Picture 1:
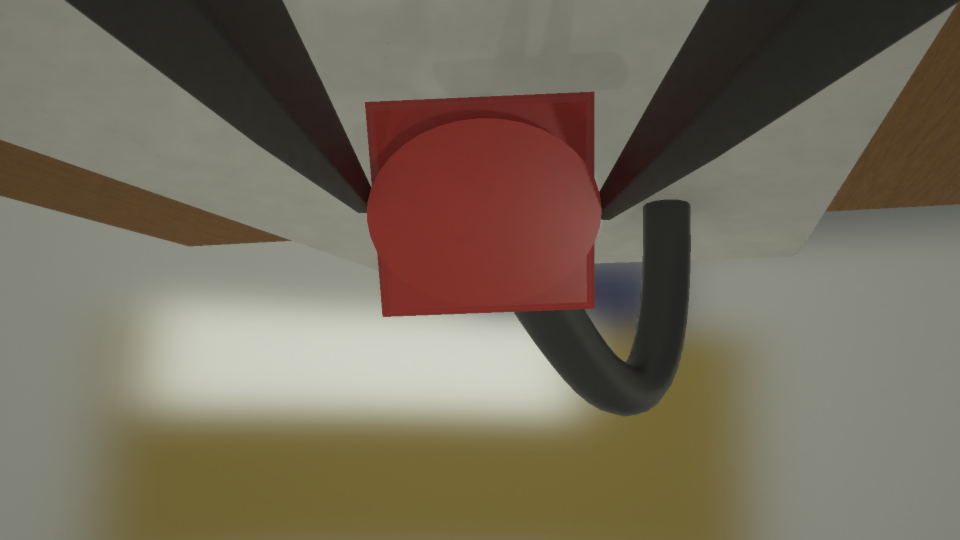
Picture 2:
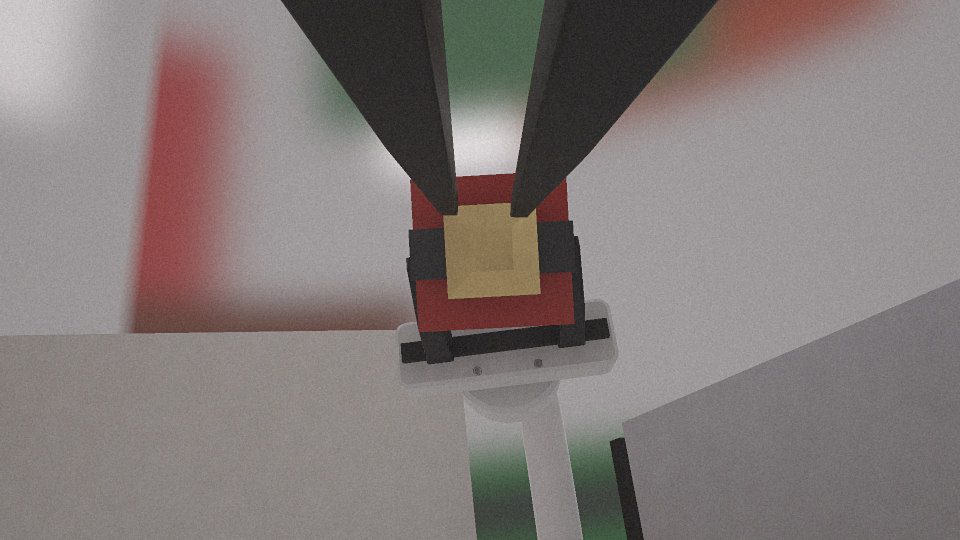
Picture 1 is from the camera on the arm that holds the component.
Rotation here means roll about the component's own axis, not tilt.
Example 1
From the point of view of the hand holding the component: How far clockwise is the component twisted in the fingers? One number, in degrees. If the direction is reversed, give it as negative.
-4.1
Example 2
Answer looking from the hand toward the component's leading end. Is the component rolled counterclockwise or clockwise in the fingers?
counterclockwise
